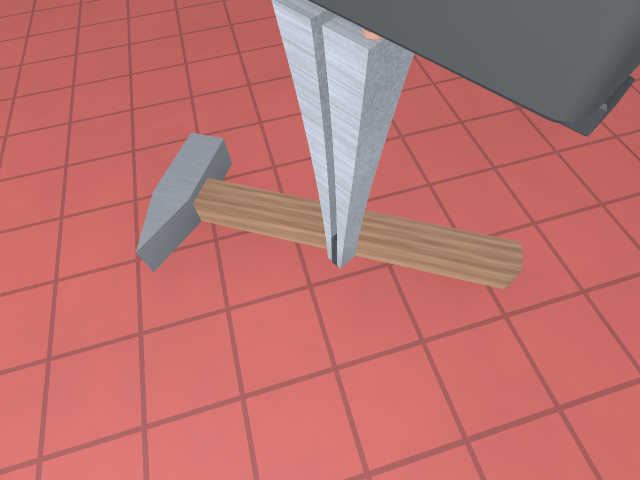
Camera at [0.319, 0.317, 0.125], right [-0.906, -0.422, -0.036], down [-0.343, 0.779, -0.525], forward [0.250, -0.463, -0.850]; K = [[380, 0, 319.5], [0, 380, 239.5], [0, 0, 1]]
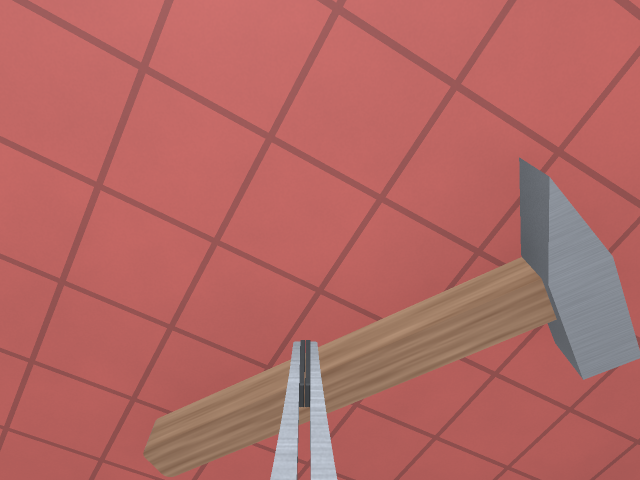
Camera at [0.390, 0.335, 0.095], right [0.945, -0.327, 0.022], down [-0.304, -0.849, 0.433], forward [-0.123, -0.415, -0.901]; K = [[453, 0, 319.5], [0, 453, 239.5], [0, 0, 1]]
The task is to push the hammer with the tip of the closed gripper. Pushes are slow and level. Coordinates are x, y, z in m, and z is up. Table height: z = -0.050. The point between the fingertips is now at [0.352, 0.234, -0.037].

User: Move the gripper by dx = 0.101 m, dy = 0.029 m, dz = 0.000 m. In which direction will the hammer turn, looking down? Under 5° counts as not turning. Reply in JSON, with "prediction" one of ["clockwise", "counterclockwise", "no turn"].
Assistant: {"prediction": "clockwise"}

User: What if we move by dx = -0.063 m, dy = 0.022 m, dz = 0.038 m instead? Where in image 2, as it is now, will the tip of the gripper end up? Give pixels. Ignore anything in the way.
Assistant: [70, 441]

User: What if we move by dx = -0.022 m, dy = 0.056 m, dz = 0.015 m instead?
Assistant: [165, 260]
